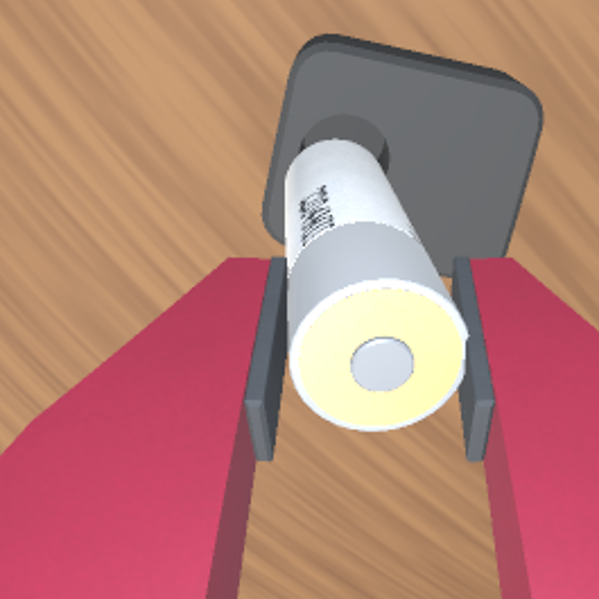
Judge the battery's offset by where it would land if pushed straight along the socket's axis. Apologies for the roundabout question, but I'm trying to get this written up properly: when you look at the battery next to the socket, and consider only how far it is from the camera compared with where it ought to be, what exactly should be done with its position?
Move it closer to the camera
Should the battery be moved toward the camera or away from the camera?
toward the camera
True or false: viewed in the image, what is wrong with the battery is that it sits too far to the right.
False
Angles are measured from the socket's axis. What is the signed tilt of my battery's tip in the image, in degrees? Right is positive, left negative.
-5°
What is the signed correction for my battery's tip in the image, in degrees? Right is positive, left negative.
5°
